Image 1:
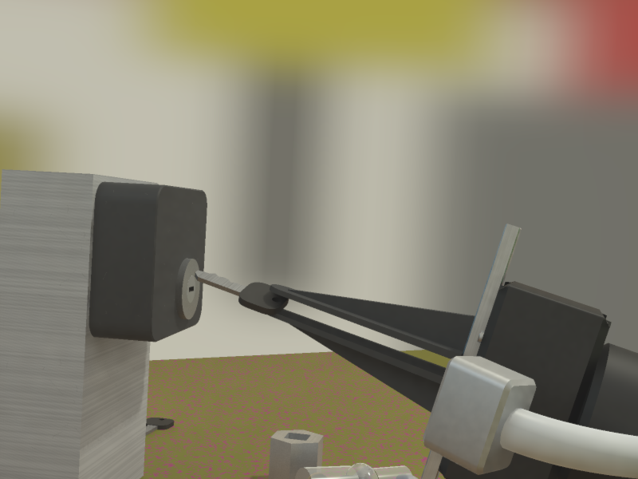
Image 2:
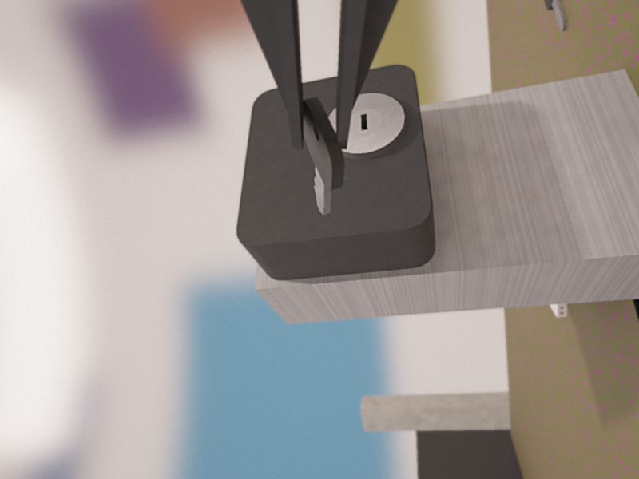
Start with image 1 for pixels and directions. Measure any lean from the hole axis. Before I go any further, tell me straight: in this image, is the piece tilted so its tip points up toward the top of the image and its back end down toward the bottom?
Yes

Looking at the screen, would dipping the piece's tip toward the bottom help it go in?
Yes

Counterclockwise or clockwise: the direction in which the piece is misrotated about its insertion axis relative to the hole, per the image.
counterclockwise

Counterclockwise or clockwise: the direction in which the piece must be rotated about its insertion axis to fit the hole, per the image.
clockwise

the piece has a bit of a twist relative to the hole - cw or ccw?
ccw

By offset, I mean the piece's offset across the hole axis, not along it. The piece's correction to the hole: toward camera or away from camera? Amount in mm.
Away from camera, 50 mm.

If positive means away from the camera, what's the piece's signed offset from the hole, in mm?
-50 mm

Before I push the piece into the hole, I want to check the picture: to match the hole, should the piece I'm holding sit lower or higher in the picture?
lower

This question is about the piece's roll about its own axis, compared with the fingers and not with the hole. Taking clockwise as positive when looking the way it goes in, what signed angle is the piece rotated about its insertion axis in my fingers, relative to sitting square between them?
-21°

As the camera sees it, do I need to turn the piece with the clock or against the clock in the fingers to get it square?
with

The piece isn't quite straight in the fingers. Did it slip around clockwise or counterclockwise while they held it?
It slipped around counterclockwise, 21 degrees.

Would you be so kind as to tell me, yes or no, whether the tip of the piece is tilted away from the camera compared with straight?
Yes

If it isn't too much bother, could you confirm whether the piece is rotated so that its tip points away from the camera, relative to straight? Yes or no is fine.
Yes
